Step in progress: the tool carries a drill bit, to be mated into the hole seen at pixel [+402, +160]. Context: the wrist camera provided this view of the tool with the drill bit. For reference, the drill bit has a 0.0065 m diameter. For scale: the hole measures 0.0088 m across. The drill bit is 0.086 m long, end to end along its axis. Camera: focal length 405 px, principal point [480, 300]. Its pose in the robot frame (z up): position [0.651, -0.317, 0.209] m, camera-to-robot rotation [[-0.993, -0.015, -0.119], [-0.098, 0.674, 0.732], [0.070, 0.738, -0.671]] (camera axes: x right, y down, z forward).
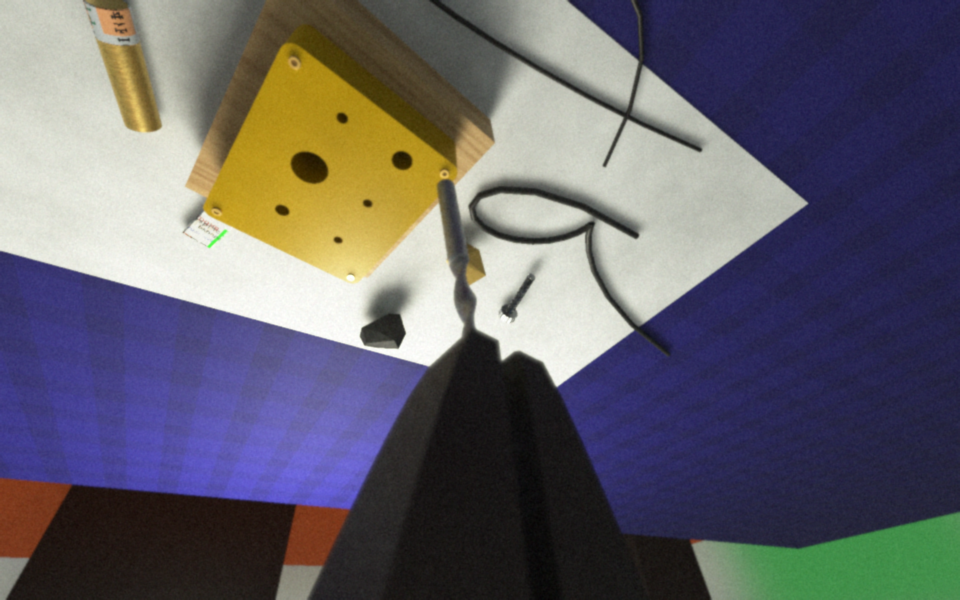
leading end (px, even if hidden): [445, 185]
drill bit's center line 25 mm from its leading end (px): [453, 232]
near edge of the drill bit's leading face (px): [446, 179]
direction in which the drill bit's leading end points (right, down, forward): [-0.16, -0.77, 0.62]
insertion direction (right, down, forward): [-0.07, -0.74, 0.67]
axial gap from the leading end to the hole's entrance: 32.4 mm
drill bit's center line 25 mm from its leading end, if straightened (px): [446, 229]
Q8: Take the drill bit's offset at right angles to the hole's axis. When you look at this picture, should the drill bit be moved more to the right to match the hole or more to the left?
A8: left
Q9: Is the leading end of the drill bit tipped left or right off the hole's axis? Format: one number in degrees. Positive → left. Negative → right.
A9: 5
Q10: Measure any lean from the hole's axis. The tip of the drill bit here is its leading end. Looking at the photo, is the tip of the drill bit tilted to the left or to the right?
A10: To the left.
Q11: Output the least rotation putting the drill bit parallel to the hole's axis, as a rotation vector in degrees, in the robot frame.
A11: [3, 5, 0]
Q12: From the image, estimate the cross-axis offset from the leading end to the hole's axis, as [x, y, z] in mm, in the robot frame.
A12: [17.5, 9.3, 0.0]
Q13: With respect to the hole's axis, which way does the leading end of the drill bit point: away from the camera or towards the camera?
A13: towards
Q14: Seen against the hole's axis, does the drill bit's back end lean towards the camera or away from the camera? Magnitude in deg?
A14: 3° away
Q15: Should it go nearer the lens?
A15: No
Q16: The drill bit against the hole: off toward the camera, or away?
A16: toward the camera
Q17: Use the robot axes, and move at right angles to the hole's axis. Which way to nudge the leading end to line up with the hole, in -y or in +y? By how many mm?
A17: 9.3 mm +y
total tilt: 6°
